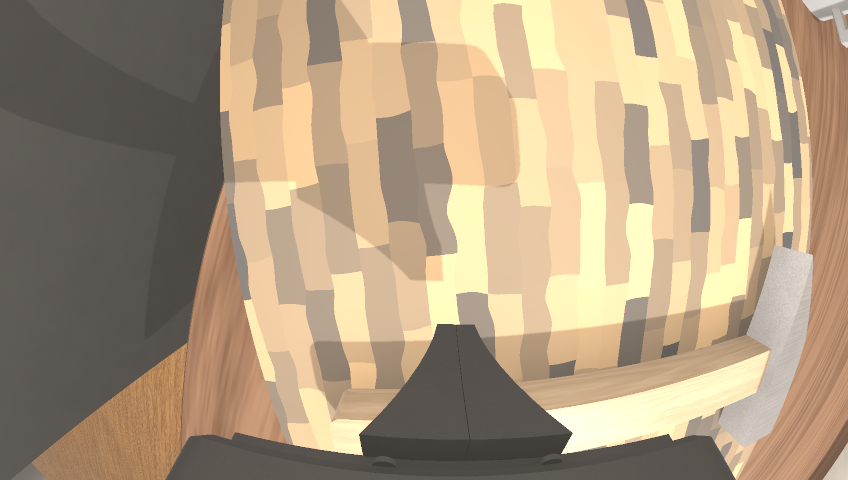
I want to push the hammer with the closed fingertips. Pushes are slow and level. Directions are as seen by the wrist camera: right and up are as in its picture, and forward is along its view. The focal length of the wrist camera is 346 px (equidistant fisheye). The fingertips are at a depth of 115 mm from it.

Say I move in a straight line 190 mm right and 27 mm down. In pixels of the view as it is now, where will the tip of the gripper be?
[777, 345]

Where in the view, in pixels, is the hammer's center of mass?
[755, 370]

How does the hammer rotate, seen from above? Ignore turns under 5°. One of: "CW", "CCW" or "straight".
CW

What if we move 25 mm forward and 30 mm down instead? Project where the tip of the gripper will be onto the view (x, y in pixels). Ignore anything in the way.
[448, 386]

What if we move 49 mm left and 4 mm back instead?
[312, 335]

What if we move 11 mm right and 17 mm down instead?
[484, 380]
